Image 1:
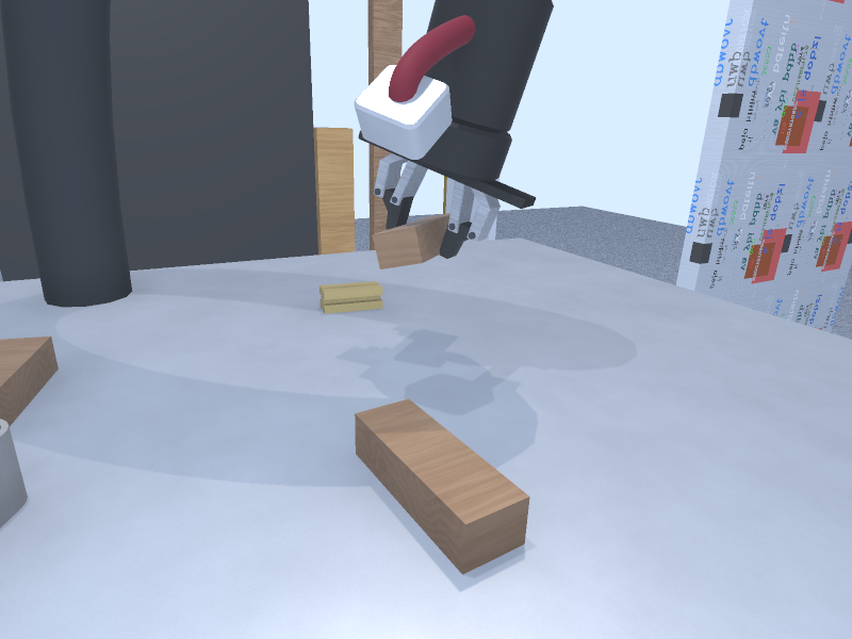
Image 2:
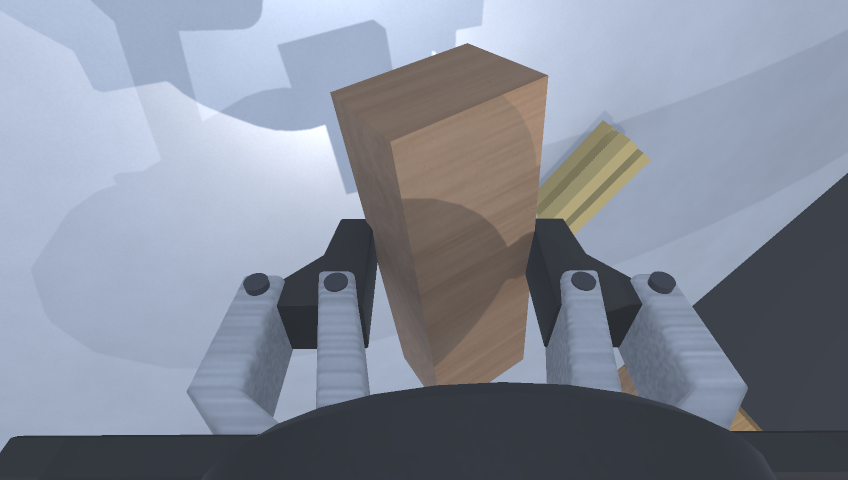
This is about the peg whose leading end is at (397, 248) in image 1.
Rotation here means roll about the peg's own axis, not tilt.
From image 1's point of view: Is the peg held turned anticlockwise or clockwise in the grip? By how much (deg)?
31.7° anticlockwise
